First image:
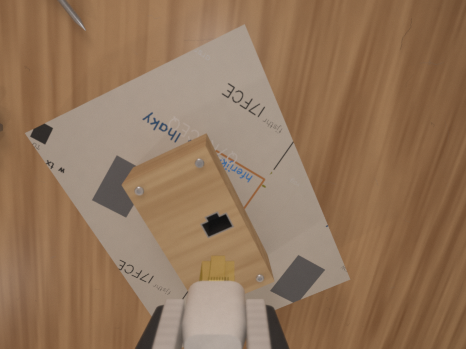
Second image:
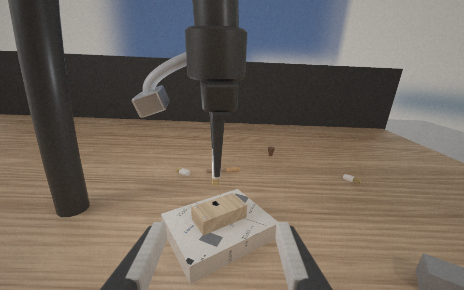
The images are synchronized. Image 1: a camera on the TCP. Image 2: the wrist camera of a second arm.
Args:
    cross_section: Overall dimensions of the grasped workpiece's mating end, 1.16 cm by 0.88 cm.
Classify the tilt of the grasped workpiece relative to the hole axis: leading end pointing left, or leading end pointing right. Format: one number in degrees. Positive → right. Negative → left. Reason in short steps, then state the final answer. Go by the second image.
Leading end at (216, 184)
10 mm back along its center line: (216, 178)
If it were straight, that would be at (216, 178)
The difference has a component of 0.1 px left
At about 0.68 px/mm, that's 0.1 / 0.68 = 0.1 mm
Its rear end leans asin(0.1 / 10) = 1° that way, so its leading end points right
=> 1
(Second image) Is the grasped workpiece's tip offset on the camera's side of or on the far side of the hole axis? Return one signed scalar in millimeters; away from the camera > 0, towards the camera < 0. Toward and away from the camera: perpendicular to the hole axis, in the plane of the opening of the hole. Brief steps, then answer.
The second image: leading end at (216, 184), hole at (215, 203)
The first image: leading end at (218, 268), hole at (217, 225)
Let g be the gap along the axis, d the offset away from the second image's camera, and s the offset to the right in the second image
s ≈ -0.1 mm
In the second image it looks 26.9 mm out along the axis: 0.81 g + 0.58 d = 26.9
In the first image it looks 0.1 mm across the axis (right is positive): 1.0 d - 0.1 s = 0.1
Solving: g = 33.1 mm, d = 0.1 mm
=> 0.1
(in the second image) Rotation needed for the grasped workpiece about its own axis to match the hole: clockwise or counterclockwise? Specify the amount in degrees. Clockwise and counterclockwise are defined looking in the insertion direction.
Counterclockwise, 25°
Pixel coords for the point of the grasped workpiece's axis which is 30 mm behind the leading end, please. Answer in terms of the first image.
(214, 329)
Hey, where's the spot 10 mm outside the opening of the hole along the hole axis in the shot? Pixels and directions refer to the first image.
(217, 236)
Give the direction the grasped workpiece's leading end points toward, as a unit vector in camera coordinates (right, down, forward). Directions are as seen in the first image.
[0.00, -0.32, 0.95]
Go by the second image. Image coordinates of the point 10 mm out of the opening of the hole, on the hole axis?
(215, 197)
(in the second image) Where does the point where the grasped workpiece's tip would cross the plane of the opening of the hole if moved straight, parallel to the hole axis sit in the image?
(215, 203)
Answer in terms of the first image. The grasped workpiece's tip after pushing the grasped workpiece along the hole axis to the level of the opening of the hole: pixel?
(217, 225)
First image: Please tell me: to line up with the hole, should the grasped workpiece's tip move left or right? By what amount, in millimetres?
Left, 0.1 mm
